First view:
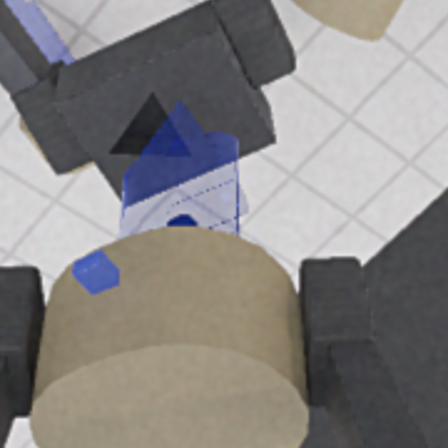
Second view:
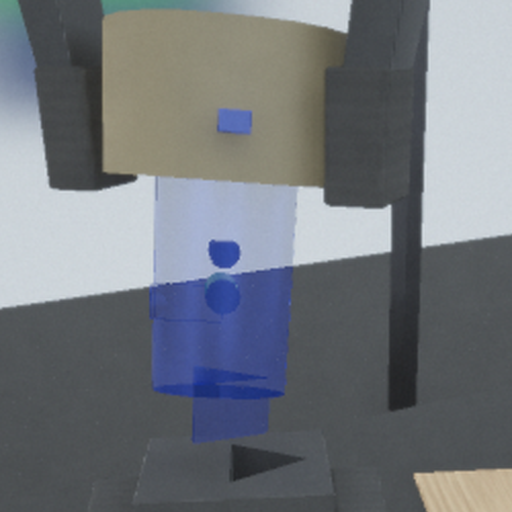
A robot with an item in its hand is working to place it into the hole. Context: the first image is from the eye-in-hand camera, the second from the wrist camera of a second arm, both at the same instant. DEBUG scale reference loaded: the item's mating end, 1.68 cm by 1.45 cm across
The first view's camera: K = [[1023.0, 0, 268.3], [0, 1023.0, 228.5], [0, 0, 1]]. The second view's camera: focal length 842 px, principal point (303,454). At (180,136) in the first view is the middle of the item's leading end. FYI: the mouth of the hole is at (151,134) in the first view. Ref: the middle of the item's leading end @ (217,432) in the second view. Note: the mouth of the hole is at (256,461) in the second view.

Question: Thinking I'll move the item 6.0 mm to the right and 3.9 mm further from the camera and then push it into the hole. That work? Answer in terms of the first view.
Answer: No. That move goes the wrong way. Swing the item's back end 2° to the right and 9° nearer to the camera, pivoting on its tip. Turn it 3° clockwise, as seen from its back end. Move the item 6.0 mm to the left and 3.9 mm further from the camera. Then push it straight in.
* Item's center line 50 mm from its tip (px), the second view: (228,157)
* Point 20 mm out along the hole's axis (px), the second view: (250,364)
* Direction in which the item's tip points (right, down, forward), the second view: [-0.07, 0.95, 0.31]
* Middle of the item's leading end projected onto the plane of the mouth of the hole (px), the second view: (219,464)
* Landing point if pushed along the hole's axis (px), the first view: (180,118)
